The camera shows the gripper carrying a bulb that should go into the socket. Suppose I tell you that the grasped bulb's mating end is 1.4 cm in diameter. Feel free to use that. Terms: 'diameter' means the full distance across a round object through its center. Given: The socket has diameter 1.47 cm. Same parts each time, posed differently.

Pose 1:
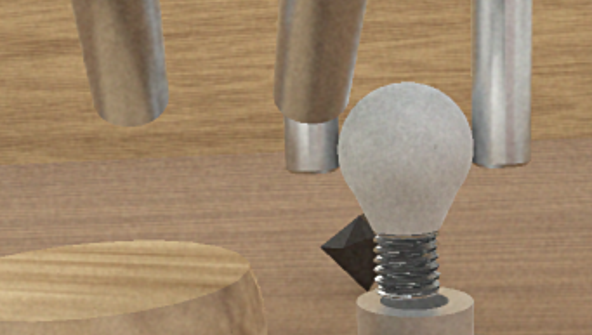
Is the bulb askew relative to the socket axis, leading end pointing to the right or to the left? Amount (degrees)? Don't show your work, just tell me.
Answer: 0°

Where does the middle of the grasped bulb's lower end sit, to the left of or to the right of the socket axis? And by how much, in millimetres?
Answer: Left, 1 mm

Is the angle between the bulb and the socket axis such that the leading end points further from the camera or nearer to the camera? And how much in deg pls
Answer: 0°

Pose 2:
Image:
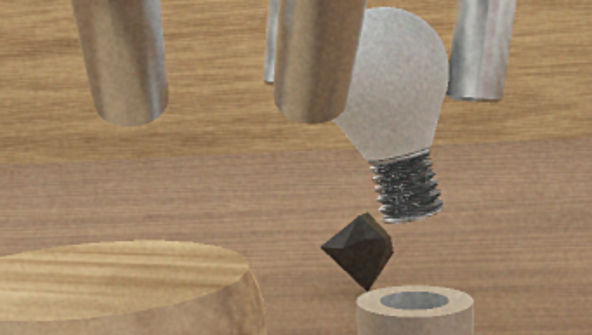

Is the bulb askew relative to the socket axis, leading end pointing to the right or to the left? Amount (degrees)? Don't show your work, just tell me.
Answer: Right, 11°

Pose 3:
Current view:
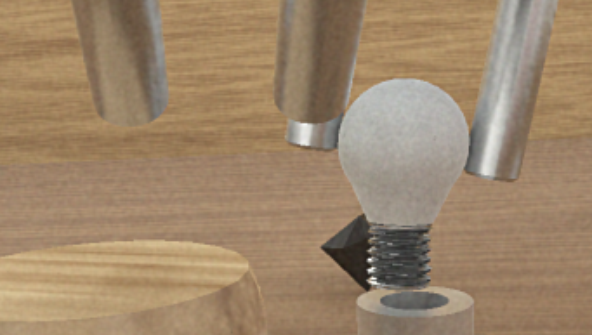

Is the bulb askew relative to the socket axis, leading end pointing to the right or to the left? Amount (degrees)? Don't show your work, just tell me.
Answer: Left, 3°

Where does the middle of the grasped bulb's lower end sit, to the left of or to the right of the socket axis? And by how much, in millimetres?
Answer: Left, 3 mm

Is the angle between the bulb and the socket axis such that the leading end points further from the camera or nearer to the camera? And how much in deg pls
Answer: Nearer, 4°

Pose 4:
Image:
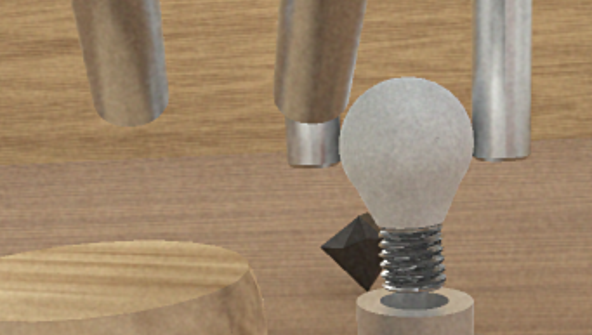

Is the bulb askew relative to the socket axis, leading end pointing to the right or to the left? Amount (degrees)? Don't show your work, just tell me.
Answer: Right, 2°

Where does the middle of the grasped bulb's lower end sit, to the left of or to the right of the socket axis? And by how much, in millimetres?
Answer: 0 mm

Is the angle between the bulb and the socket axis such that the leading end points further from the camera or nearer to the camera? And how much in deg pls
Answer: 0°

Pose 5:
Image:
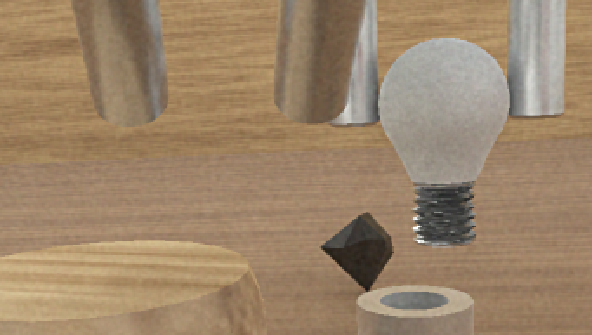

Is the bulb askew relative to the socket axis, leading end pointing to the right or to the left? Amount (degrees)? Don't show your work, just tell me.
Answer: 0°

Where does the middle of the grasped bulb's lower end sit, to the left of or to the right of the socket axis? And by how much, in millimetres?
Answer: Right, 7 mm

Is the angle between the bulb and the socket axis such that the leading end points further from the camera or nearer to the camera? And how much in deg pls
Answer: 0°

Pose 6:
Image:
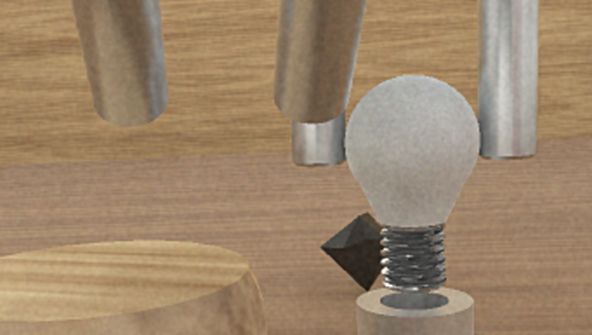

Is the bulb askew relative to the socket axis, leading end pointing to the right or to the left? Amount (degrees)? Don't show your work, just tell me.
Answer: 0°

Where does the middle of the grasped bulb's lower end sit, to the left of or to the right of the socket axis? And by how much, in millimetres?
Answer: 0 mm

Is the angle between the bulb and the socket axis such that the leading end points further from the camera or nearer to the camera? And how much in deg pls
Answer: 0°

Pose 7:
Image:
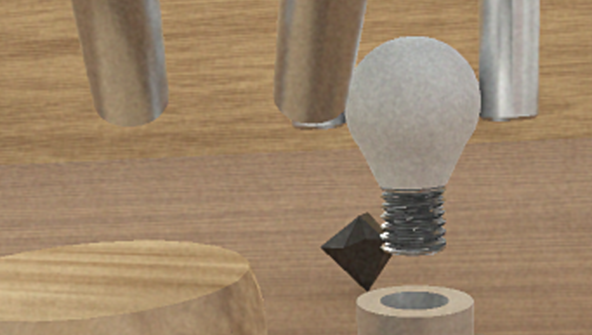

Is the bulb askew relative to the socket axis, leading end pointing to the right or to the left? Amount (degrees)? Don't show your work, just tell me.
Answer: 0°

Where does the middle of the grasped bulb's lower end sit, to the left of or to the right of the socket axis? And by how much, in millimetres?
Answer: 0 mm

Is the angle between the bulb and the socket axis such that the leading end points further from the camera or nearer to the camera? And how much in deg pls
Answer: 0°

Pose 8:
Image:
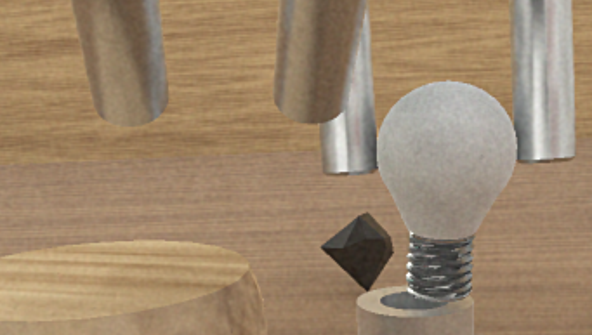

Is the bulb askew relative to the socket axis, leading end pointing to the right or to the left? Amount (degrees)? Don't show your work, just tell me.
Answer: Left, 3°

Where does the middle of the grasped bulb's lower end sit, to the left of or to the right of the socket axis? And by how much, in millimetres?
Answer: Right, 5 mm

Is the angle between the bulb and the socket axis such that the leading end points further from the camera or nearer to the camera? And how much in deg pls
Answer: Further, 7°
